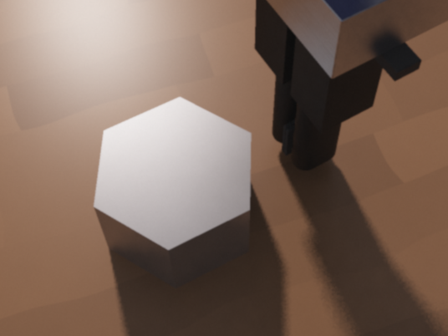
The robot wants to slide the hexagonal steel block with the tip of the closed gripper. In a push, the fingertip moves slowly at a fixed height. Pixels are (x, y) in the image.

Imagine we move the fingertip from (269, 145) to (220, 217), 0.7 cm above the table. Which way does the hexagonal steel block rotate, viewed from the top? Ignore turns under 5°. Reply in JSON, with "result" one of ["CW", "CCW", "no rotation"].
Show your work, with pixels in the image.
In the image, it goes mostly down.
The center of mass is at (177, 192). Projected to the push's height, it's at (180, 207).
The push's line passes right of the center of mass.
Pushing down, right of the center of mass, turns it clockwise.
Answer: {"result": "CW"}
